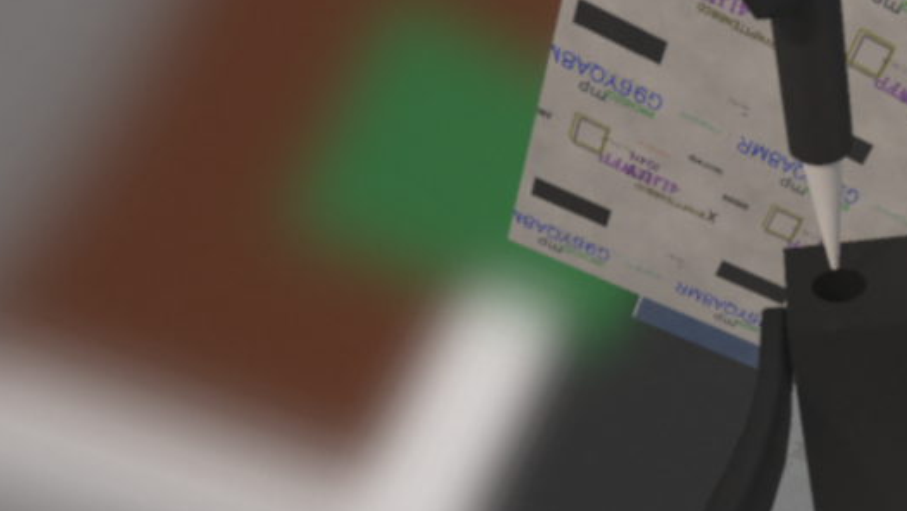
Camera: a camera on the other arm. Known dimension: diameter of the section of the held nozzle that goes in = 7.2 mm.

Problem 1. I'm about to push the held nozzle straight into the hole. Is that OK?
Yes. It's lined up and straight, so push it straight in.
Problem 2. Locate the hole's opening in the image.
(839, 285)
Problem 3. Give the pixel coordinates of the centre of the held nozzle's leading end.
(834, 266)
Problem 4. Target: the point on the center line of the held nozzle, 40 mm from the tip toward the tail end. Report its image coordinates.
(810, 48)
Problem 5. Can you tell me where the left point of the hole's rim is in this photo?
(811, 287)
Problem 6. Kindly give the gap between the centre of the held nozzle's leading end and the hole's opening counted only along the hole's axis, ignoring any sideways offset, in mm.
4 mm
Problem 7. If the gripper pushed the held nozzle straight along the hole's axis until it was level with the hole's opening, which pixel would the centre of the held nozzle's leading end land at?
(836, 285)
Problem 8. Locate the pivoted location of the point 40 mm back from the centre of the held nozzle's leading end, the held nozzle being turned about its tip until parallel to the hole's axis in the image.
(815, 50)
